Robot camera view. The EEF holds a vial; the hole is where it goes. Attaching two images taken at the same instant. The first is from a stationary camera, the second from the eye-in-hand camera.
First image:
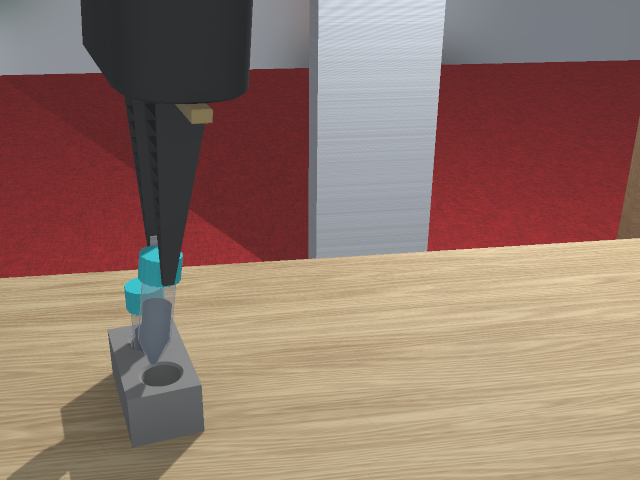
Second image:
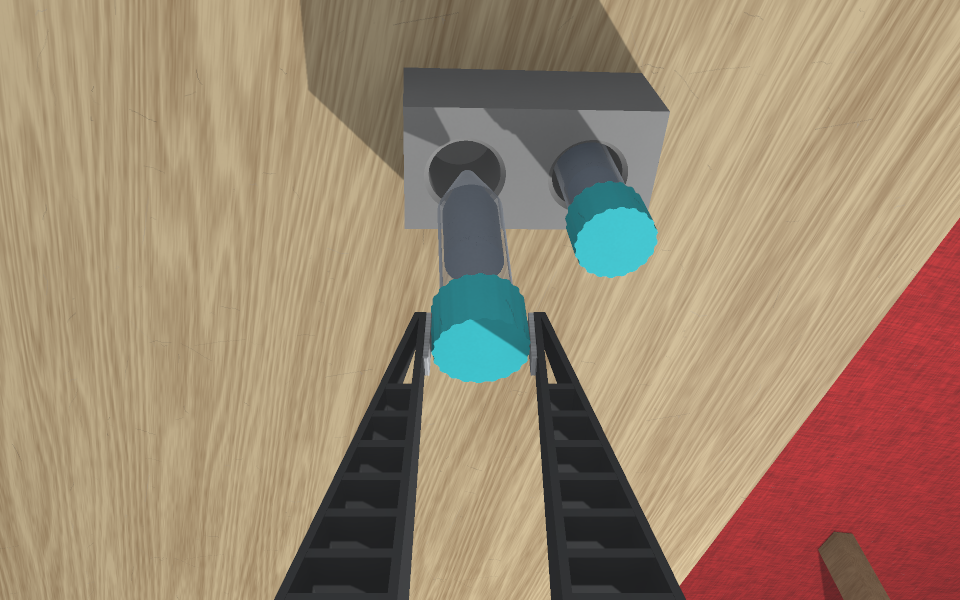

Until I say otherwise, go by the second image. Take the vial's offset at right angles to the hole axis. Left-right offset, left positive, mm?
-1 mm

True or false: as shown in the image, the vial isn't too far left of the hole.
True
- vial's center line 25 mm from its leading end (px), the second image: (471, 231)
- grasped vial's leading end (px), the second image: (467, 176)
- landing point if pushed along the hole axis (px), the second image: (465, 164)

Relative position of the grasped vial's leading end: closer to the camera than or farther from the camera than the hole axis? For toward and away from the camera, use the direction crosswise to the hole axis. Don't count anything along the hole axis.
closer
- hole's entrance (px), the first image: (161, 373)
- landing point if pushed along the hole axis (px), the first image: (154, 375)

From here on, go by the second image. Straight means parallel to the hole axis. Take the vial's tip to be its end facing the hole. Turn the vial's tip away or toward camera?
away
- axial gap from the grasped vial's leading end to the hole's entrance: 8 mm
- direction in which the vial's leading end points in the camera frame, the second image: [-0.06, -0.71, 0.70]
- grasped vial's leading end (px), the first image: (153, 363)
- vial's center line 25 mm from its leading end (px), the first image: (155, 324)
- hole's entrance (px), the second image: (465, 176)
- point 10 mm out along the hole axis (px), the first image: (159, 358)

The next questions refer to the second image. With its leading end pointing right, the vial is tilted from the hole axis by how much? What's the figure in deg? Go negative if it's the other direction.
2

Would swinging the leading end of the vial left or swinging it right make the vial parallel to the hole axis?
left

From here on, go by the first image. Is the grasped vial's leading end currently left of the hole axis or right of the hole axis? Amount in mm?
4 mm left
